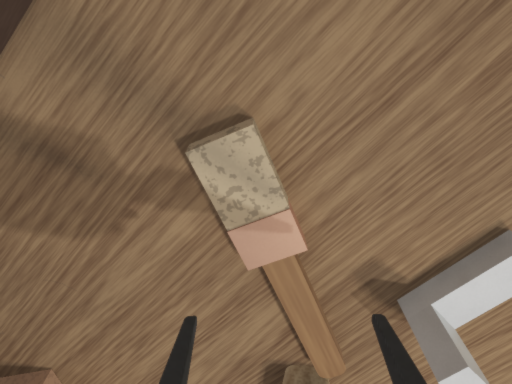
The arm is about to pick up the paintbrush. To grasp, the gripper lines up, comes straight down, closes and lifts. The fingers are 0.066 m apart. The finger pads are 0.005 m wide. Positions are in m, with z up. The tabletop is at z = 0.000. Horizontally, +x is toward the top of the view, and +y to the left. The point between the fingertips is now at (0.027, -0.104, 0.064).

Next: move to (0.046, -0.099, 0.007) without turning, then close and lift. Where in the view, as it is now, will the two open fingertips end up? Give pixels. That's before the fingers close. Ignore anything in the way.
(200, 203) and (334, 201)

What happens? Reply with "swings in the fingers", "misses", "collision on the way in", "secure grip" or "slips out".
secure grip
